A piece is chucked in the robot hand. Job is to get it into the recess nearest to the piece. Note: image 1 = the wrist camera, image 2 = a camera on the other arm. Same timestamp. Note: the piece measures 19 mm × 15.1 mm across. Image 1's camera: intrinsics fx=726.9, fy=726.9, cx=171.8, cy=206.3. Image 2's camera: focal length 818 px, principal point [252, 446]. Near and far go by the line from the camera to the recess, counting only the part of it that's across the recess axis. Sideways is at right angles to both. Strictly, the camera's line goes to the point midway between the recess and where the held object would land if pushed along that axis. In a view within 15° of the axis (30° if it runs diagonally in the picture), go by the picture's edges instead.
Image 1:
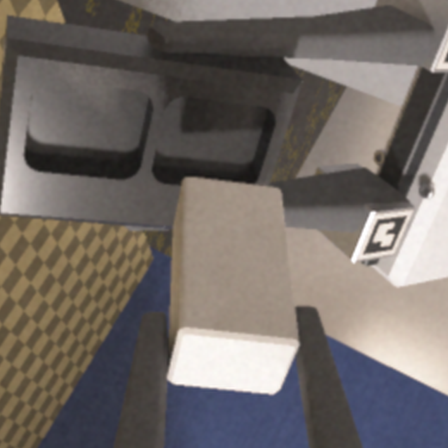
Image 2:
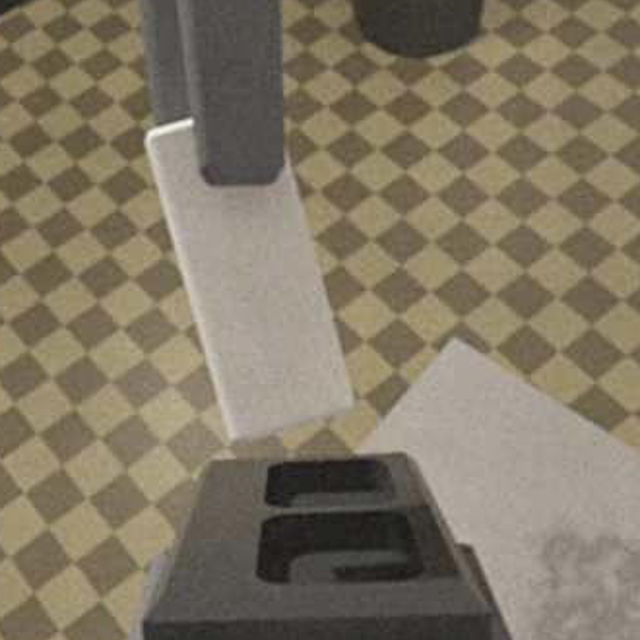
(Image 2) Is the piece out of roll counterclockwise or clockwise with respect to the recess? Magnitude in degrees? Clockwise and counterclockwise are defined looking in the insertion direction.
counterclockwise, 5 deg

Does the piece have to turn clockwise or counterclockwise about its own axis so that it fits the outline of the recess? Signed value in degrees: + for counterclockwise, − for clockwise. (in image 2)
-5

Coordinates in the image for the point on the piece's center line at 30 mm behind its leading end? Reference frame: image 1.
[230, 332]

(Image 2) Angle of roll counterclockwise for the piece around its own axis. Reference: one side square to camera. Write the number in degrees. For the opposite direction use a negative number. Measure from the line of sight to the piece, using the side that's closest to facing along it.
2

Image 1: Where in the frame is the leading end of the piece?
[225, 208]

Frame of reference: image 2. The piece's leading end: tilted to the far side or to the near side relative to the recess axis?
near side

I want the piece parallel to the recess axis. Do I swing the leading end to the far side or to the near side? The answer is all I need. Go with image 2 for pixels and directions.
far side

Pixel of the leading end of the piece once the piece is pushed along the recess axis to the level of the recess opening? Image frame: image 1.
[207, 167]

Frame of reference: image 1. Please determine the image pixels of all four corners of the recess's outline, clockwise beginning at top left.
[168, 94], [280, 109], [254, 192], [148, 182]

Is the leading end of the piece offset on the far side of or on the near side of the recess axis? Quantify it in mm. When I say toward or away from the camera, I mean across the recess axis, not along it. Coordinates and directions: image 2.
far side, 0.2 mm

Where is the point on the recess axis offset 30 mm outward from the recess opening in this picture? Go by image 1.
[252, 224]

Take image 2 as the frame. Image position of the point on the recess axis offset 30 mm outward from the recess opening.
[328, 312]

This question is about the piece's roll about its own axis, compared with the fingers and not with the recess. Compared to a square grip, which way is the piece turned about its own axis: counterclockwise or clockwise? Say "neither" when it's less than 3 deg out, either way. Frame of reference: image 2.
clockwise

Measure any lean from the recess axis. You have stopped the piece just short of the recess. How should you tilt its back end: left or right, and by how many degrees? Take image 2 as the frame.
Right, 13°

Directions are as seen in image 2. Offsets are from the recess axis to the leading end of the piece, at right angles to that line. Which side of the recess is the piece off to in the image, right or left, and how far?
Left, 5.2 mm

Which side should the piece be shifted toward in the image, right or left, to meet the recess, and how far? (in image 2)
Right, 5.2 mm

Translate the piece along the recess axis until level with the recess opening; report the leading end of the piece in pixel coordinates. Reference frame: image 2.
[296, 544]

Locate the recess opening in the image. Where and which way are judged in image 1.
[213, 146]

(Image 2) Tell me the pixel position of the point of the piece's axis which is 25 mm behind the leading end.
[236, 229]

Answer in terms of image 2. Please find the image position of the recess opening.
[336, 543]

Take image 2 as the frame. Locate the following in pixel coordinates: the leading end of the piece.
[290, 424]

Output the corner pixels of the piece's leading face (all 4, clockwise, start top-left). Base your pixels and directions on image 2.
[239, 434], [334, 407], [351, 412], [238, 444]
